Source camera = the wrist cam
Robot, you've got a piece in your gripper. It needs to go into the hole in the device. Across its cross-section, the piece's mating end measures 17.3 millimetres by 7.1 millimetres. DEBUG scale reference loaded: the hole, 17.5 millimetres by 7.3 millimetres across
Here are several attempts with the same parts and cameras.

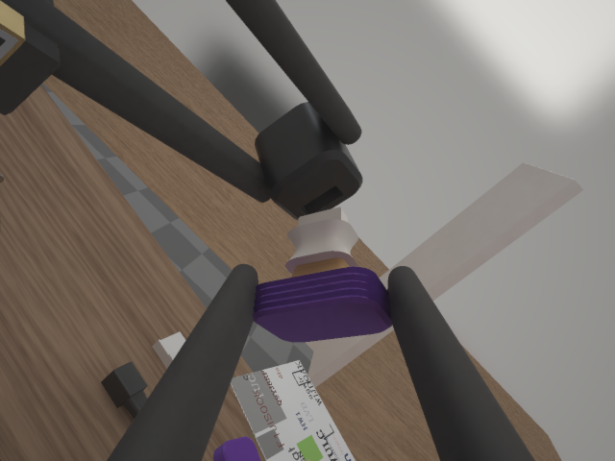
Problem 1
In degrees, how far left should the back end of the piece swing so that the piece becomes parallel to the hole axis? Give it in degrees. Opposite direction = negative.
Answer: -18.3

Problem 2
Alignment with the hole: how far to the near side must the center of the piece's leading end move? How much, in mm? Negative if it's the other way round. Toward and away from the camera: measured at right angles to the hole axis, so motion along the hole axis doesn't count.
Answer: -4.5

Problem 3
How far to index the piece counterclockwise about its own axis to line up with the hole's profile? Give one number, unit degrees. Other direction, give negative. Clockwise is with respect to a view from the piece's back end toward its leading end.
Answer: 6.2

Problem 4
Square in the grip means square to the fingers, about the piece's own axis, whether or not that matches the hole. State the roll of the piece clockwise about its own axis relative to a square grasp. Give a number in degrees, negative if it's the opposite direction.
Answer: -23.4
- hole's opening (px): (321, 202)
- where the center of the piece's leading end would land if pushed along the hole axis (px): (315, 197)
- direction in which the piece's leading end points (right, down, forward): [0.03, -0.83, 0.55]
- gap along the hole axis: 10.5 mm

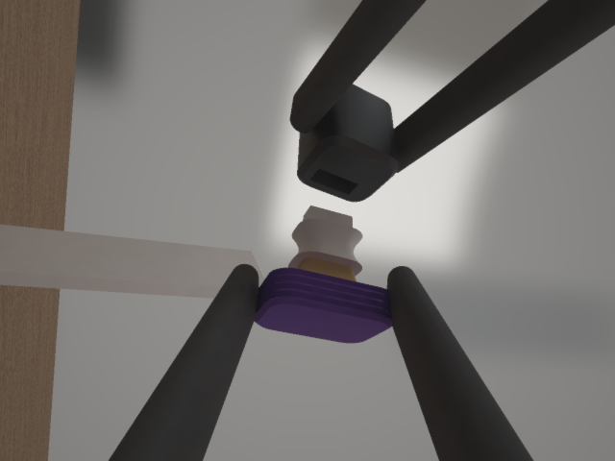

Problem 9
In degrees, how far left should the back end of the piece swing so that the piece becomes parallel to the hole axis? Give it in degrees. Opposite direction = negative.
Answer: -2.6

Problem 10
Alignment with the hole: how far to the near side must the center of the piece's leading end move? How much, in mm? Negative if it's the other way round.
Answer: 4.1

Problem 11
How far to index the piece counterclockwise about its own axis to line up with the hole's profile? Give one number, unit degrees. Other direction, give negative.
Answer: -8.5

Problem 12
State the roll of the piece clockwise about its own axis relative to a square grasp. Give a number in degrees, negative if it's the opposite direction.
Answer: 21.5
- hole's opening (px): (334, 182)
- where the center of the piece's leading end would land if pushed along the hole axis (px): (328, 189)
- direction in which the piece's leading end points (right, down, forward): [0.08, -0.85, 0.51]
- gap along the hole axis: 12.6 mm

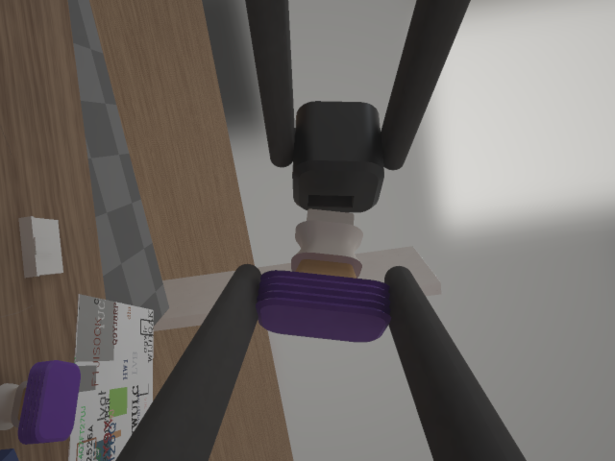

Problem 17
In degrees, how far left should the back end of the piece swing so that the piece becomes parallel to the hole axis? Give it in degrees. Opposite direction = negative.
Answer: -3.9

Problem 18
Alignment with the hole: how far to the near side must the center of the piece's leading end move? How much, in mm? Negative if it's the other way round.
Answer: 0.0

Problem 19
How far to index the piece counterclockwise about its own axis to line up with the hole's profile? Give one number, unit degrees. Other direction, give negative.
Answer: 2.0

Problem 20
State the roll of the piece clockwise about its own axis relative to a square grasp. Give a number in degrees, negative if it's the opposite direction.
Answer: 3.9
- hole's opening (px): (330, 201)
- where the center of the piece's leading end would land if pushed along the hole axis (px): (330, 201)
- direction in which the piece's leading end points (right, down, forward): [0.10, -0.84, 0.53]
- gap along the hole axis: 6.8 mm

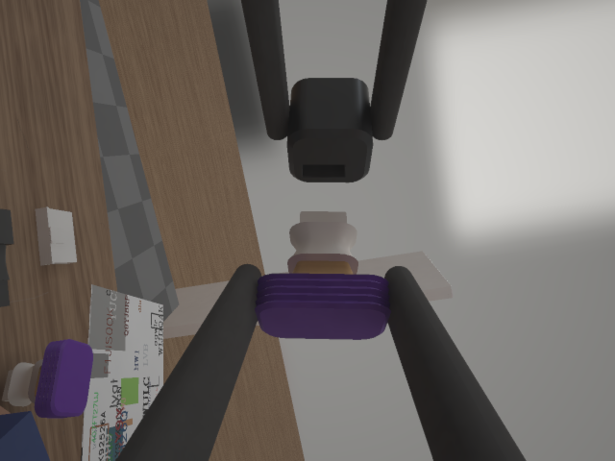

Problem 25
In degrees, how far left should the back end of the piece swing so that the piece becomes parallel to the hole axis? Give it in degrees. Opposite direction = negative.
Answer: 0.0

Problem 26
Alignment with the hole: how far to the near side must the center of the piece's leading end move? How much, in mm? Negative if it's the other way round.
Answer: 0.0

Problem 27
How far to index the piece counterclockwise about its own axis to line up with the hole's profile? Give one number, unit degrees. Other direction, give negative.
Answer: 0.0

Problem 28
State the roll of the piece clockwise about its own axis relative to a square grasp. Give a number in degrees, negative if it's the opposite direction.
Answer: 0.0
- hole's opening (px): (323, 171)
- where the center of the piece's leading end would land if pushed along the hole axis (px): (323, 171)
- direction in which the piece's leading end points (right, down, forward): [0.03, -0.83, 0.55]
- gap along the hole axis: 23.0 mm

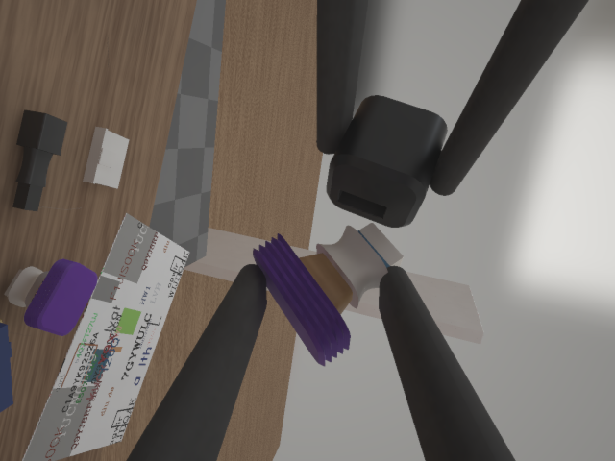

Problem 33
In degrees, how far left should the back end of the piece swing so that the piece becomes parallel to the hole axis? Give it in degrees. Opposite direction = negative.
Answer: -32.6

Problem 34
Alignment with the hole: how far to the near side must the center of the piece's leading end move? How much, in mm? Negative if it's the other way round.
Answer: 5.8

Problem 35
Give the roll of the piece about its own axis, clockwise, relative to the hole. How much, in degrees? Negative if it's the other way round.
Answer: -4.9

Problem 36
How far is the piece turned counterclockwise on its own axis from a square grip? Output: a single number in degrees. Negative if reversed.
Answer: 2.7
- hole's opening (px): (361, 204)
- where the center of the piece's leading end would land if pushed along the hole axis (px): (393, 227)
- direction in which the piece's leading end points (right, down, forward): [0.83, -0.50, 0.24]
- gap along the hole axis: 7.6 mm

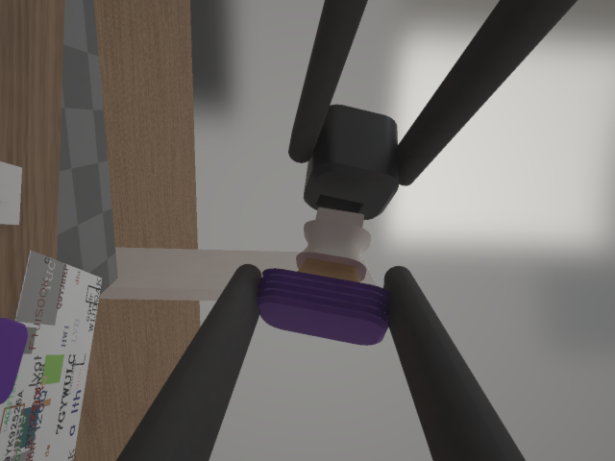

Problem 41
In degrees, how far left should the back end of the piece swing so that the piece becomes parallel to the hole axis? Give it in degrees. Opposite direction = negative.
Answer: -5.7

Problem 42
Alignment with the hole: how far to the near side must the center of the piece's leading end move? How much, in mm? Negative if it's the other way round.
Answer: -4.8

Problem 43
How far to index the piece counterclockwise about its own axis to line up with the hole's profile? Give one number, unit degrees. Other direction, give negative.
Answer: -13.4

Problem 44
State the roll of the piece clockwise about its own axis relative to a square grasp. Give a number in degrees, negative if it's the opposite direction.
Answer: -0.3
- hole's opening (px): (339, 204)
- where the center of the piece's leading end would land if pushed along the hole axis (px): (342, 197)
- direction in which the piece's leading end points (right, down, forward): [0.20, -0.85, 0.49]
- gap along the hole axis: 8.6 mm

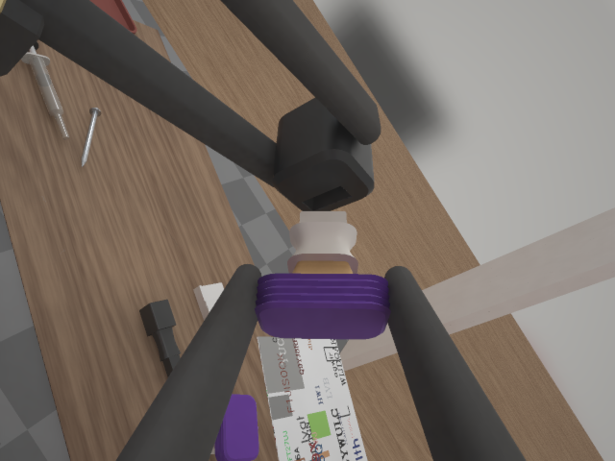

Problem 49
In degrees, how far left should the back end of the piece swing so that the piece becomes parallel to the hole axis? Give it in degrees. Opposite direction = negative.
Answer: 0.0

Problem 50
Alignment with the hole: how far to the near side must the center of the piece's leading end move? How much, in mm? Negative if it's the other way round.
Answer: 1.9

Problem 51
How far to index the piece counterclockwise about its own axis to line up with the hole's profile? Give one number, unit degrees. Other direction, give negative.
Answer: 33.3

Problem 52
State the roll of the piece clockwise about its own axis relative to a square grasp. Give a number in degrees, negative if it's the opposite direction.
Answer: -0.7
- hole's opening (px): (326, 199)
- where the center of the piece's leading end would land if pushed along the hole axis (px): (323, 202)
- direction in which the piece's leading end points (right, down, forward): [0.03, -0.83, 0.55]
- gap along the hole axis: 6.7 mm

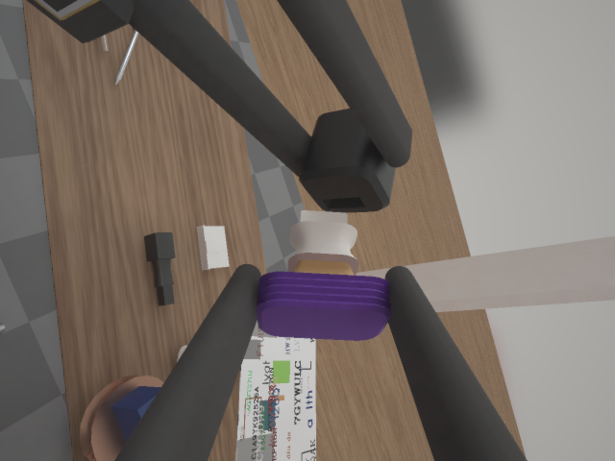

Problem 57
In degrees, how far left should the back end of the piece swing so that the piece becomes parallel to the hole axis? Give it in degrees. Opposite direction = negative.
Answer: 11.9

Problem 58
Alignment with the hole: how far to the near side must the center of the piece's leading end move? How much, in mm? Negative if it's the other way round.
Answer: -10.3

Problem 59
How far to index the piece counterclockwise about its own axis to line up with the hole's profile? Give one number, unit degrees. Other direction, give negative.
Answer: 30.5

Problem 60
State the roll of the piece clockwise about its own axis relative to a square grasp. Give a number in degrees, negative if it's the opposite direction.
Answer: 5.0
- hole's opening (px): (343, 203)
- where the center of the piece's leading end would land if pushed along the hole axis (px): (331, 186)
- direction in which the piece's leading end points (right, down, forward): [0.03, -0.83, 0.55]
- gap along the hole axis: 13.9 mm
